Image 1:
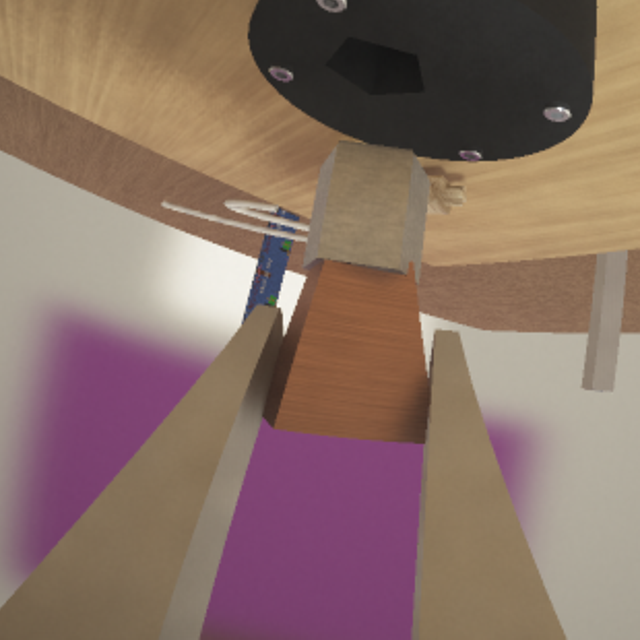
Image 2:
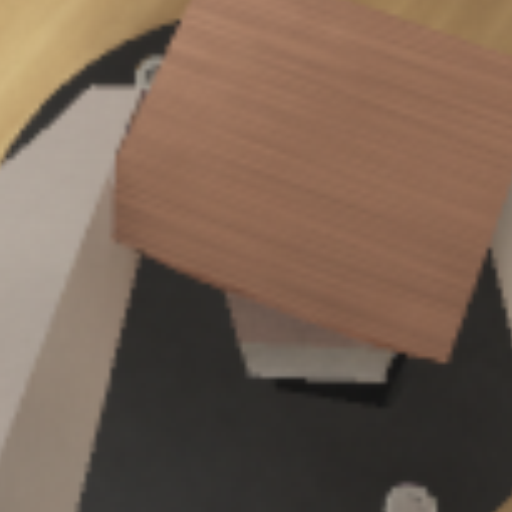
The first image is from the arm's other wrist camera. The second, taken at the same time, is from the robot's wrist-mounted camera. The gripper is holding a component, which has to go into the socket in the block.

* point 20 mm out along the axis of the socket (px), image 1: (355, 146)
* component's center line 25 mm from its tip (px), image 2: (321, 242)
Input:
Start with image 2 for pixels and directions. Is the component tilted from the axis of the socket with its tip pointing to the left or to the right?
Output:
right
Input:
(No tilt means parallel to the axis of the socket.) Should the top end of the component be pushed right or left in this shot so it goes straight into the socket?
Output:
Right.
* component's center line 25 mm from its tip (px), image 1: (358, 279)
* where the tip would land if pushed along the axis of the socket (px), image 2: (305, 329)
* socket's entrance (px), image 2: (346, 322)
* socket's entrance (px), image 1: (376, 69)
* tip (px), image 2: (320, 294)
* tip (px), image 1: (376, 163)
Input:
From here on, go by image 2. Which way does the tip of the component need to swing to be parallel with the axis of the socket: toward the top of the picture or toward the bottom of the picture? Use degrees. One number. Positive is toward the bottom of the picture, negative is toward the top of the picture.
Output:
0
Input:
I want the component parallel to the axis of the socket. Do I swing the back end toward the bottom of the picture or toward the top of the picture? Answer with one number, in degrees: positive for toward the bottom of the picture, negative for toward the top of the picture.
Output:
0
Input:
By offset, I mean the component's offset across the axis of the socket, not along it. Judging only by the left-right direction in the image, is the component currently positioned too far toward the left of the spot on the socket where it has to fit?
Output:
Yes
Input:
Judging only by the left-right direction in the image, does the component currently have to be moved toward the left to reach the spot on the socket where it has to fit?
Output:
No
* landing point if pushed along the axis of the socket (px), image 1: (399, 71)
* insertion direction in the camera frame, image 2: [-0.08, 0.45, 0.89]
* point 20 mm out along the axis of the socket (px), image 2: (363, 291)
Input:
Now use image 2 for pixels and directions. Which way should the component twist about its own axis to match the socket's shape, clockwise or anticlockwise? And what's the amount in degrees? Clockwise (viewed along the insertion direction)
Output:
6° clockwise
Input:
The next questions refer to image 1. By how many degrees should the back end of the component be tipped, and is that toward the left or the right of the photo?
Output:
5°, toward the left.
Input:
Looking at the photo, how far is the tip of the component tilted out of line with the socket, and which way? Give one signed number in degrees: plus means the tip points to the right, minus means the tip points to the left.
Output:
-5°
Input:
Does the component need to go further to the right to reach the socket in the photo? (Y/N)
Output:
N
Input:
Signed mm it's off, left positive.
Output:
-5.2 mm
